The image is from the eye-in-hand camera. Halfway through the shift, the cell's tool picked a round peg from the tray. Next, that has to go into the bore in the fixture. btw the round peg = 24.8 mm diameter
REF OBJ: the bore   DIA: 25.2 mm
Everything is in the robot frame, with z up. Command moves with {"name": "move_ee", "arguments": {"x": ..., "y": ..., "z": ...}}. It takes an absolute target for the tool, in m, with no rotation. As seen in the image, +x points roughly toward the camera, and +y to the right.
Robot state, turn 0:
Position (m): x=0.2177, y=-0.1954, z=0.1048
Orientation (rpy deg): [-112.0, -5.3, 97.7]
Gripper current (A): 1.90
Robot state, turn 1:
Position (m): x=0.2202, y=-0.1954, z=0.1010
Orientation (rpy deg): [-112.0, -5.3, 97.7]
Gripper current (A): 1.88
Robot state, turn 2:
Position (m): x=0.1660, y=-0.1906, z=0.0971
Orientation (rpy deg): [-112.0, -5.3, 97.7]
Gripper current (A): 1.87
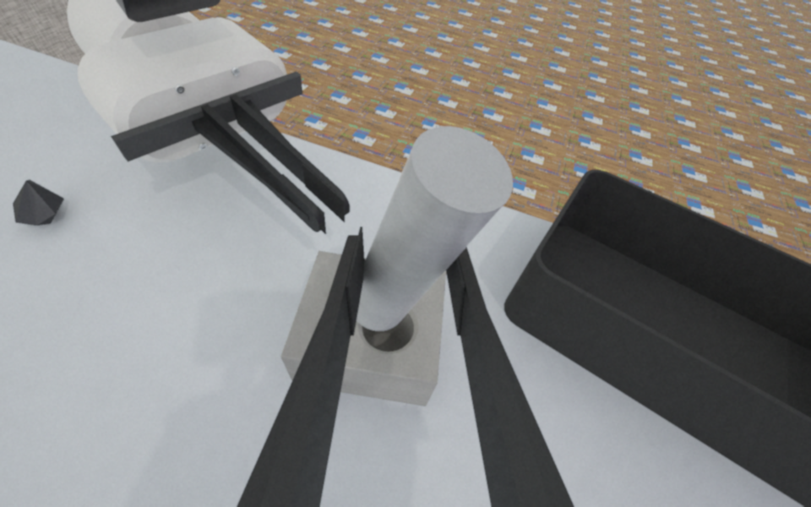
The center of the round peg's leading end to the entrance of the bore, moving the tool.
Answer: {"name": "move_ee", "arguments": {"x": 0.1650, "y": -0.1851, "z": 0.0759}}

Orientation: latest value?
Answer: [-112.0, -5.3, 97.7]

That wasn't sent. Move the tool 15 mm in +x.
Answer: {"name": "move_ee", "arguments": {"x": 0.1810, "y": -0.1906, "z": 0.0971}}

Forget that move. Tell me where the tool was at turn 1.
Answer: x=0.2202, y=-0.1954, z=0.1010
